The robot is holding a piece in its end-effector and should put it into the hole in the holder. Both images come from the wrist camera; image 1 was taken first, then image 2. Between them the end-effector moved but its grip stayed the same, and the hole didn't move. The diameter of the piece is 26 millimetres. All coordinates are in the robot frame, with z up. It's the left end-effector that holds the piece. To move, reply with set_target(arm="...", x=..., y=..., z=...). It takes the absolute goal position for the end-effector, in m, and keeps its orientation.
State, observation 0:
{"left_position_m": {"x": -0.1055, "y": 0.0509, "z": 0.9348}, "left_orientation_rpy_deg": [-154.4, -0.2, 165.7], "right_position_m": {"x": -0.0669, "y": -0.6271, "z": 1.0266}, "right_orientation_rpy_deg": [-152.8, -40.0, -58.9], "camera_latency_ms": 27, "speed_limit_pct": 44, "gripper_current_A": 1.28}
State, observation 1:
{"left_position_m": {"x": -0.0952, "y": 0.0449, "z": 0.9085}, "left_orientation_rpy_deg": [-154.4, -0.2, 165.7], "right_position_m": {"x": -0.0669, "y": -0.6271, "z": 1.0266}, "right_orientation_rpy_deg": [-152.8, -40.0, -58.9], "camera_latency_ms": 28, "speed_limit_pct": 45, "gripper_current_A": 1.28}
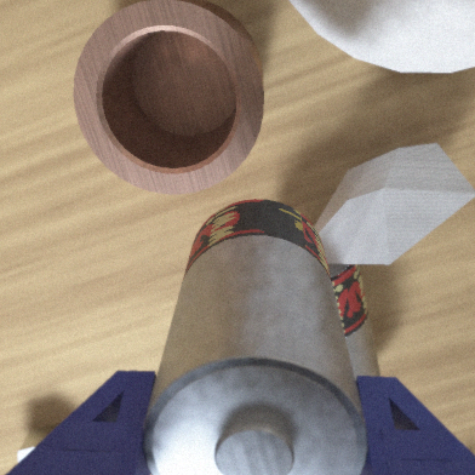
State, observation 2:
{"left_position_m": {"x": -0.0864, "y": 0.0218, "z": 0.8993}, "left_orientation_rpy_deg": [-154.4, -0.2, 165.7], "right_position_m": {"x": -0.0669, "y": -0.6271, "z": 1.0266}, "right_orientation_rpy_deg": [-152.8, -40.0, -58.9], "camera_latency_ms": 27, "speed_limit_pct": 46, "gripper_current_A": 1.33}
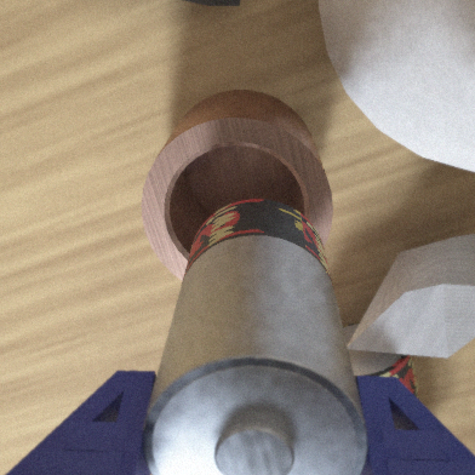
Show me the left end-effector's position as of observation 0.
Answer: {"x": -0.1055, "y": 0.0509, "z": 0.9348}
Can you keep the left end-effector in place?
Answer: set_target(arm="left", x=-0.0864, y=0.0218, z=0.8993)
